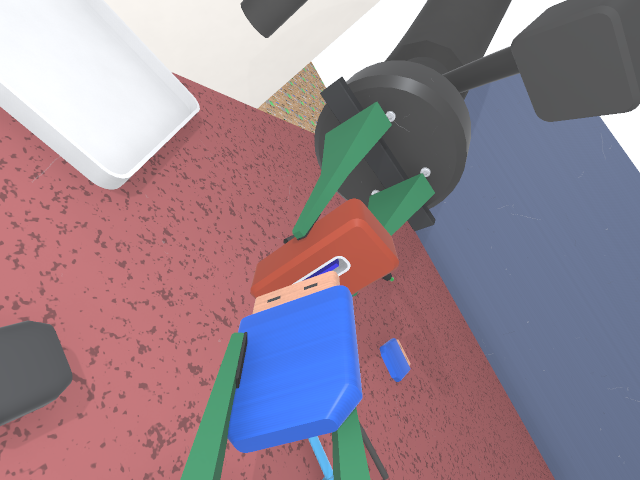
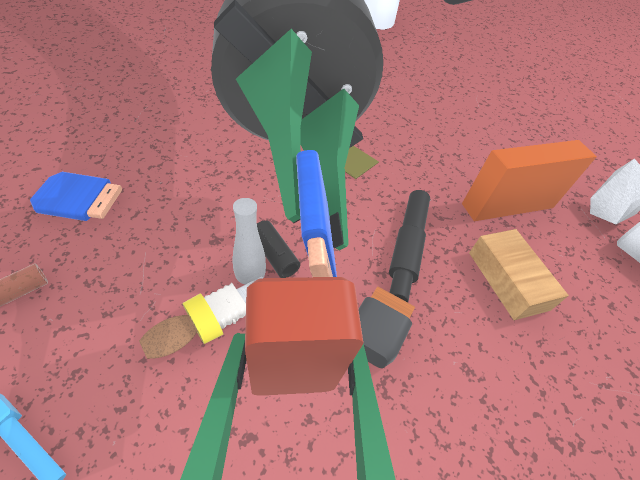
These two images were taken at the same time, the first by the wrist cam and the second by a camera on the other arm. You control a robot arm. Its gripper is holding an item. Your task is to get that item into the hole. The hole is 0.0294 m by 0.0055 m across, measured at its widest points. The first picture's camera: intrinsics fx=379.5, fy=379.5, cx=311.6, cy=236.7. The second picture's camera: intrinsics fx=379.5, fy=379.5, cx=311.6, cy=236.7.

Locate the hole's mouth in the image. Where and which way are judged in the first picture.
x=311, y=282

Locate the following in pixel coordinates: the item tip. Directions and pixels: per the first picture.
x=296, y=289

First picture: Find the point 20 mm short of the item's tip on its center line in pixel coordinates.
x=292, y=336

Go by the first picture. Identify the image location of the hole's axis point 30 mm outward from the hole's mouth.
x=309, y=349

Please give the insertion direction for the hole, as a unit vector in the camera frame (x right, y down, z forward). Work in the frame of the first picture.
[0.02, -0.54, 0.84]

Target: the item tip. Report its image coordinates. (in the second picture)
x=323, y=286

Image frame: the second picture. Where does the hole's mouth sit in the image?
x=301, y=320

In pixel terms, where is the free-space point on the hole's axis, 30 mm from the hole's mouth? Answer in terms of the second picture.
x=296, y=236

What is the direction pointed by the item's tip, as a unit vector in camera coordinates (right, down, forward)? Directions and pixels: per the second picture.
[0.07, 0.83, -0.55]

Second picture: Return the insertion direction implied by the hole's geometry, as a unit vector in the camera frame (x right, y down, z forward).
[0.07, 0.83, -0.55]

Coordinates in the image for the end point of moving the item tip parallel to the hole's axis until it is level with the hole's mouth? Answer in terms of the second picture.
x=327, y=318

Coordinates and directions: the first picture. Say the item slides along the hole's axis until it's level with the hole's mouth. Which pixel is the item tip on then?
x=298, y=268

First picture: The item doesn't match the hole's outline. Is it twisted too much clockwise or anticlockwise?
clockwise

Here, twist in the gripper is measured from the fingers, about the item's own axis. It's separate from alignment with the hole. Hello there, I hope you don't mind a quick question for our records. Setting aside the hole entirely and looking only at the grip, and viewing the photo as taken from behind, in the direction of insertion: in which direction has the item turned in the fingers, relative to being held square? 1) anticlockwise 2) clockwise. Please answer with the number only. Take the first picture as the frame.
1

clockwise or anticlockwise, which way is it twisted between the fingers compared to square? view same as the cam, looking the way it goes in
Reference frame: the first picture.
anticlockwise

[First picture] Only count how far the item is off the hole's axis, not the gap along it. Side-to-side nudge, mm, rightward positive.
5.0 mm

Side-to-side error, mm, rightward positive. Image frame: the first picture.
-5.0 mm

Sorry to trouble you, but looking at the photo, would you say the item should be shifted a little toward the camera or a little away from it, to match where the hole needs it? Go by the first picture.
away
